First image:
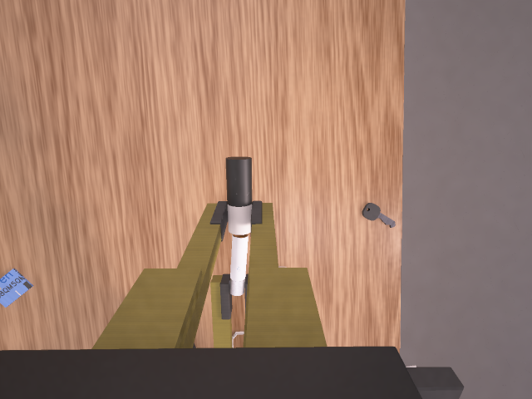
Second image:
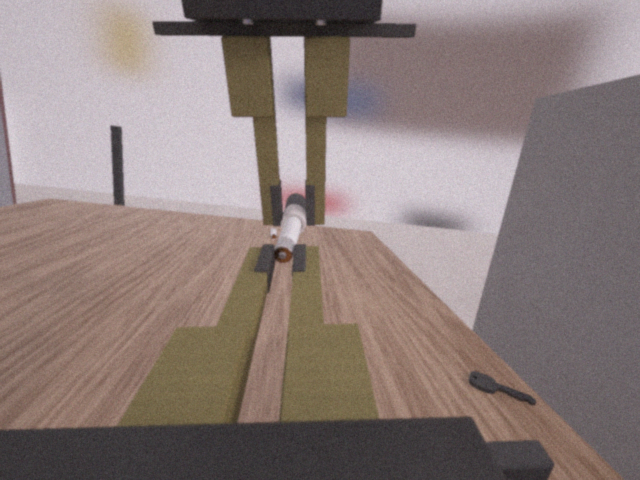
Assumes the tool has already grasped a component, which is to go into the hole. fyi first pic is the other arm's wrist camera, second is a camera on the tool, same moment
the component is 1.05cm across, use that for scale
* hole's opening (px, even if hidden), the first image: (240, 230)
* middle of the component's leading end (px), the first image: (240, 234)
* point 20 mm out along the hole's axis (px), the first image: (241, 257)
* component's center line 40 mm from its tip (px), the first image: (237, 286)
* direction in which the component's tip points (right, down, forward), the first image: [0.08, -0.96, -0.27]
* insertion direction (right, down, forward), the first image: [0.00, -0.96, -0.27]
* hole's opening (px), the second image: (293, 224)
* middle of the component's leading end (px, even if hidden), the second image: (293, 224)
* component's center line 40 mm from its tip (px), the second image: (283, 251)
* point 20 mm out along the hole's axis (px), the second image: (291, 237)
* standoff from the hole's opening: 2.3 mm
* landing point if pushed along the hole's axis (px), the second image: (293, 222)
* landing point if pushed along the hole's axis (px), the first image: (240, 231)

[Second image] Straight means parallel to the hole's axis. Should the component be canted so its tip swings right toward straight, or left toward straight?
Left

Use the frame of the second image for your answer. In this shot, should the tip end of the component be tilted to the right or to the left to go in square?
It should be tilted to the left.

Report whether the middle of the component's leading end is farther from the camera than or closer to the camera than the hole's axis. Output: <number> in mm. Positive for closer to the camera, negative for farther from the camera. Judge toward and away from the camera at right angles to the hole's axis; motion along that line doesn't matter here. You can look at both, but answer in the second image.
1.5

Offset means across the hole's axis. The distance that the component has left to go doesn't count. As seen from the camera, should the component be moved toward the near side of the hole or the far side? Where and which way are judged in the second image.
far

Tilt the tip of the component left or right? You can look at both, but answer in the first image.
Left
